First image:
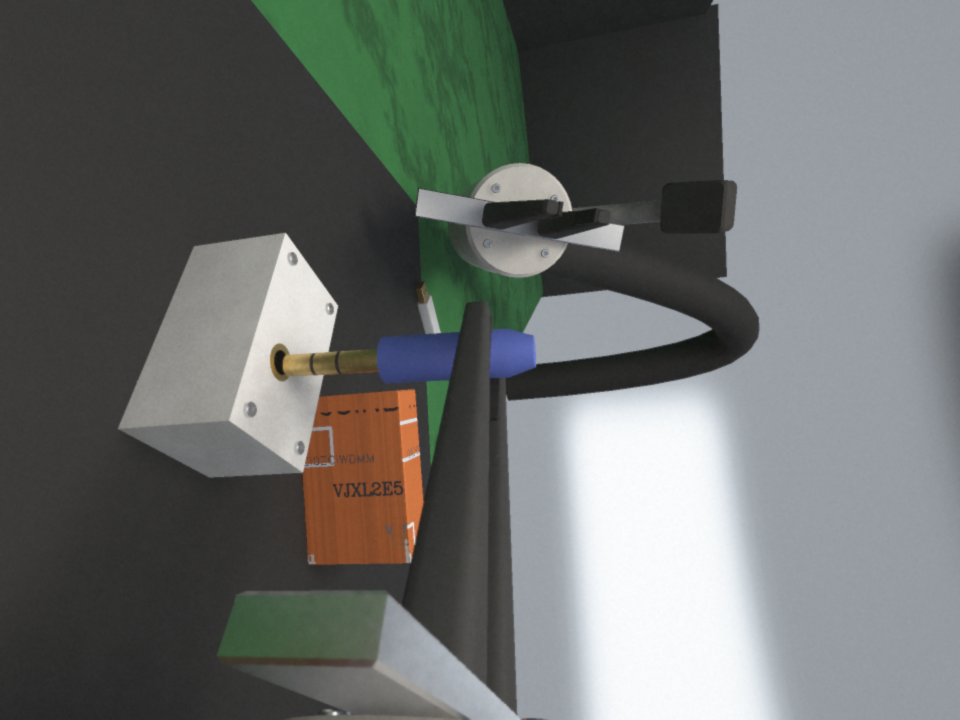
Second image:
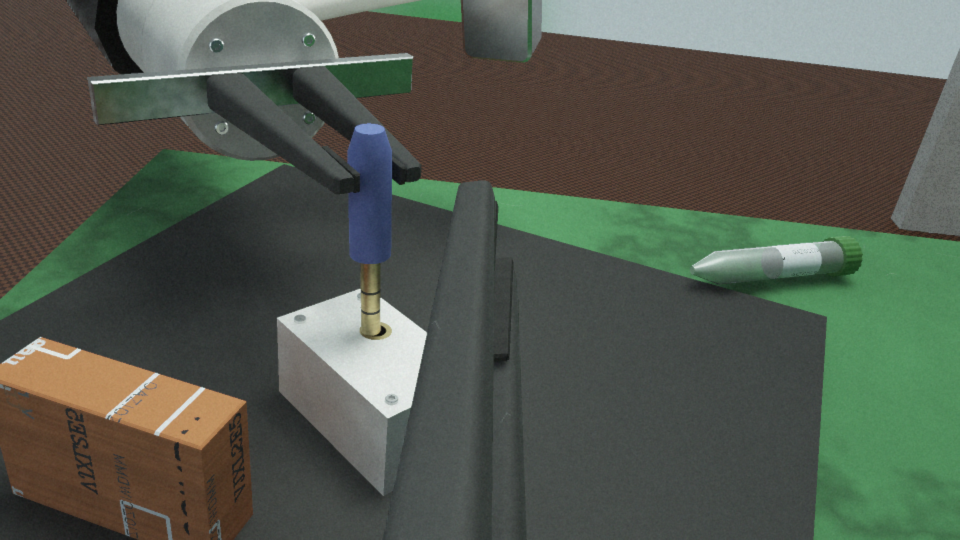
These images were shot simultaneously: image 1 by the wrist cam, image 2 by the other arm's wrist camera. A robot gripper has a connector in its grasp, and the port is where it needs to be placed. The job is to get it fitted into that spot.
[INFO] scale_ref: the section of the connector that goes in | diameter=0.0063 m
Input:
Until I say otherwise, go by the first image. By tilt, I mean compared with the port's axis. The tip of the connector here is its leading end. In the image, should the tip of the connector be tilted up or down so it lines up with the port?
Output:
down

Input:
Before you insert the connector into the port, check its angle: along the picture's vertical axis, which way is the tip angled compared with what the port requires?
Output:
Up

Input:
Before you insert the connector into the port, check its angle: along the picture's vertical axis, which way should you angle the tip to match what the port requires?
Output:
Down

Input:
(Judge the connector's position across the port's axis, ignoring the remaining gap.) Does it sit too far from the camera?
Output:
Yes.

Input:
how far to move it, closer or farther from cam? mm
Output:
closer, 1.9 mm

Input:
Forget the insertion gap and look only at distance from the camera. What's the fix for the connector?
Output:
Move it toward the camera.

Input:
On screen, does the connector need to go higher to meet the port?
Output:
Yes

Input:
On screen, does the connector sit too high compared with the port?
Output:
No
